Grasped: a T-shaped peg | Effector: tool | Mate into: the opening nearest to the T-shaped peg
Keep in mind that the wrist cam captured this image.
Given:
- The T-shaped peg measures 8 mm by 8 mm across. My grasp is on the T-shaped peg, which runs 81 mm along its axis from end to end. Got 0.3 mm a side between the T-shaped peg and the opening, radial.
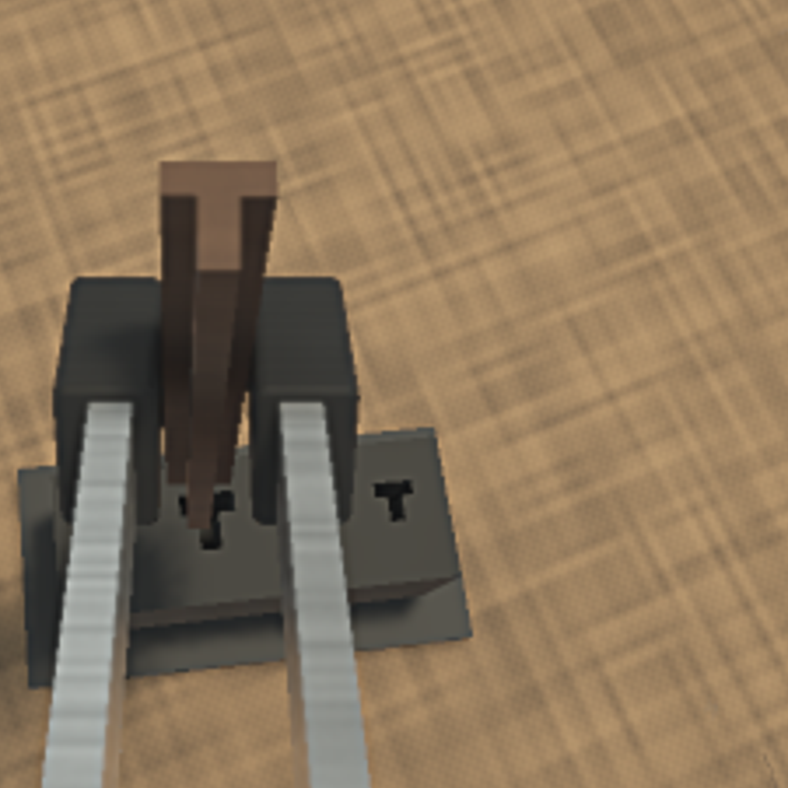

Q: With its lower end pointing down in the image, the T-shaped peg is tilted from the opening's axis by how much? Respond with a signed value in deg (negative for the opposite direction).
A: 3
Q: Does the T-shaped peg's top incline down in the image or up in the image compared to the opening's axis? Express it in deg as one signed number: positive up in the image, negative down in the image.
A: 3
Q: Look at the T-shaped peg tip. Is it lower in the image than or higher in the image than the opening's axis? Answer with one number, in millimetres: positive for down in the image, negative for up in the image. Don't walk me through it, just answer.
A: 3.1
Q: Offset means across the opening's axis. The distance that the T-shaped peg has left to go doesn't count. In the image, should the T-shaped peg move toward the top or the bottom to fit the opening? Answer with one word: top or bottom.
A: top
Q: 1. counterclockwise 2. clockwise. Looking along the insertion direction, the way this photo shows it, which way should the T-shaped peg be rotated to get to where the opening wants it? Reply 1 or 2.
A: 1
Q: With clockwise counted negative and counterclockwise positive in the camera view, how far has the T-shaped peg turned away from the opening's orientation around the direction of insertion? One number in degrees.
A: -6°
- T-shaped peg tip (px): [198, 496]
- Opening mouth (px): [208, 520]
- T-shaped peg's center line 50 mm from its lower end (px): [207, 363]
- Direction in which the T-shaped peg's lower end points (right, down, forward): [-0.02, 0.47, 0.88]
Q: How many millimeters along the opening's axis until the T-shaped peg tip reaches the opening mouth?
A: Hard to tell from nearly end-on: about 36 to 57 mm. A side view would settle it.
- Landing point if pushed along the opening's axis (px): [188, 541]
